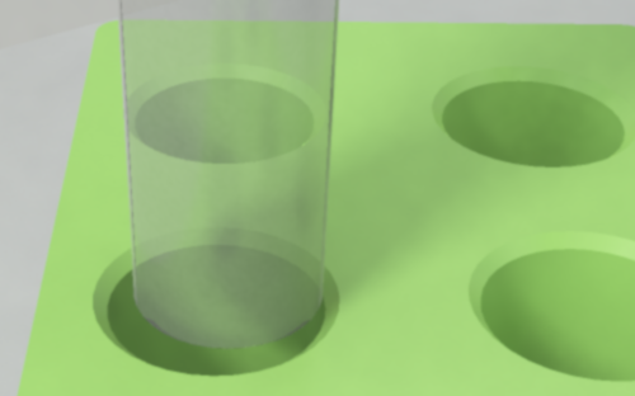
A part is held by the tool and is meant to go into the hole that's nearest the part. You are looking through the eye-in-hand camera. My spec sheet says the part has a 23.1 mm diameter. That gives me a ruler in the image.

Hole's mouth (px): [216, 296]
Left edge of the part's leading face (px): [143, 295]
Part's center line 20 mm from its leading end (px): [228, 153]
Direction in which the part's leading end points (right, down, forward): [0.00, 0.77, 0.64]
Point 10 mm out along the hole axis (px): [215, 228]
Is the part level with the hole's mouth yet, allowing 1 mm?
Yes
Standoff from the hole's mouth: 0.2 mm
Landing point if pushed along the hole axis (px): [228, 296]
